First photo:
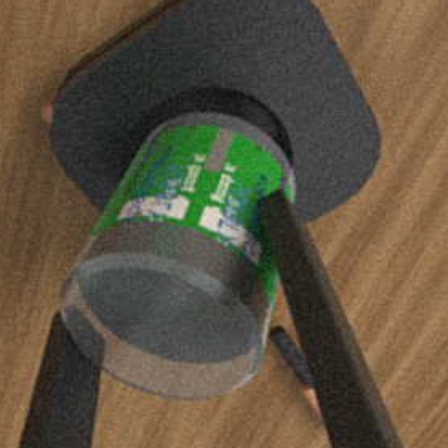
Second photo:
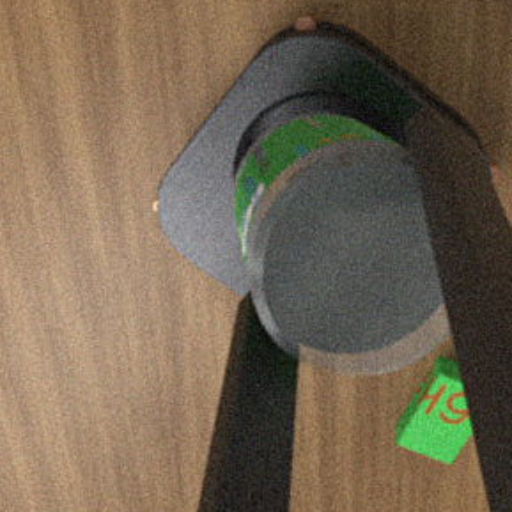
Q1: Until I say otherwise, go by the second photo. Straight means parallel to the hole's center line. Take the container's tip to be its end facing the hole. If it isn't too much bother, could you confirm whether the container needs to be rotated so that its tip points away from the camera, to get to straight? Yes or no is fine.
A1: No

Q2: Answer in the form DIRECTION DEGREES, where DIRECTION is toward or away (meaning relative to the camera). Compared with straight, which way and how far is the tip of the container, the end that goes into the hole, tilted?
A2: away 16

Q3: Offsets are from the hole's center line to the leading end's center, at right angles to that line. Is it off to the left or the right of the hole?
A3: left

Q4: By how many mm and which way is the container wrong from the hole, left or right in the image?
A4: 0.8 mm left

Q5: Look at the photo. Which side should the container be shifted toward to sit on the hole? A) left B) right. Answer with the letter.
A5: B

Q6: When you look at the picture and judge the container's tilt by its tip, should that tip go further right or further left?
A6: The tip should go further right.

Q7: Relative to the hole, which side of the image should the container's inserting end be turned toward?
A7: Right

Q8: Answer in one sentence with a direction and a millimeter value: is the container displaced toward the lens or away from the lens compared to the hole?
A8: It is displaced 1.6 mm away from the lens.

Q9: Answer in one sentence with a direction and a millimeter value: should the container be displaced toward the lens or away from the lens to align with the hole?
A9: It should be displaced 1.6 mm toward the lens.
